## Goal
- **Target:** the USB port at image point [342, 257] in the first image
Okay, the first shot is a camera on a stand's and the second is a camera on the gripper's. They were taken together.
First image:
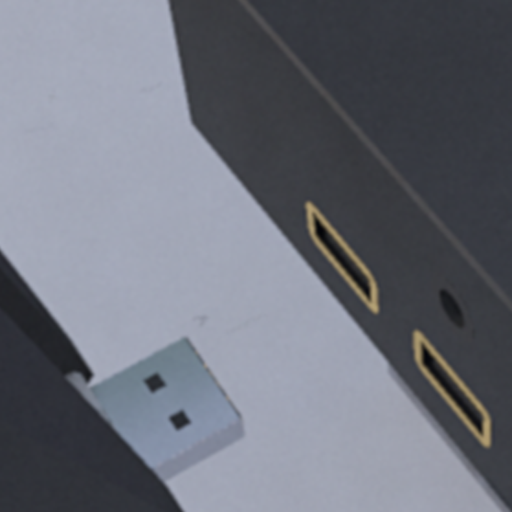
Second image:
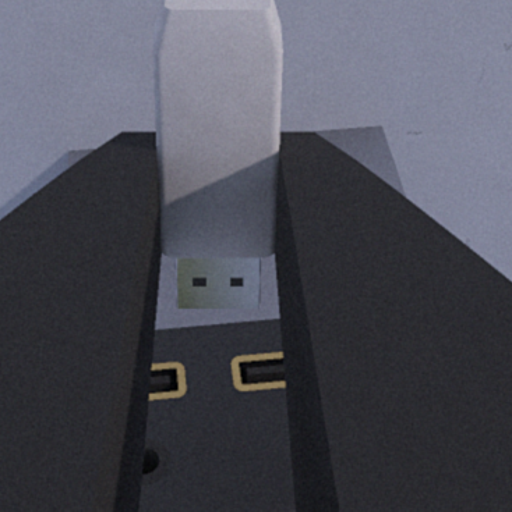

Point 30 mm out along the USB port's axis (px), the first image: x=114, y=380
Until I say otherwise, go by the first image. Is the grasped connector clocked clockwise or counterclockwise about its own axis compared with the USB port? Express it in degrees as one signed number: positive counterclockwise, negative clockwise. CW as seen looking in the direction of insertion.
-6
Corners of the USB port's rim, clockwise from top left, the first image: x=312, y=209, x=370, y=279, x=372, y=304, x=315, y=235
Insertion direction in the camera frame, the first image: [0.82, -0.50, 0.28]
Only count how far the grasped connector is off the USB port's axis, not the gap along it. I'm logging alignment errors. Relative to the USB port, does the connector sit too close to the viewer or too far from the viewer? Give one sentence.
It sits too close to the viewer.
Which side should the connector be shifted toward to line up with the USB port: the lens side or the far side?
the far side
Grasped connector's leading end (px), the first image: x=216, y=385
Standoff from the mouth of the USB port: 22.1 mm
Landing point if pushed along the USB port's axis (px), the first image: x=387, y=291
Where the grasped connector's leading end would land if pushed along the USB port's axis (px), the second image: x=221, y=394
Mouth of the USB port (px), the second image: x=277, y=370
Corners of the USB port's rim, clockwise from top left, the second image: x=238, y=362, x=312, y=355, x=317, y=378, x=241, y=385
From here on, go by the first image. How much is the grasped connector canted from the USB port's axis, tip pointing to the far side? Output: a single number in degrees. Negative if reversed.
-3
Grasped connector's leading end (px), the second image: x=218, y=299
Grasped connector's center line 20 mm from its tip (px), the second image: x=218, y=194
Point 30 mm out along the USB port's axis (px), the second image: x=279, y=236
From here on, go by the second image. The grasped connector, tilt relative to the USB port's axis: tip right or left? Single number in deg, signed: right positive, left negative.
-1
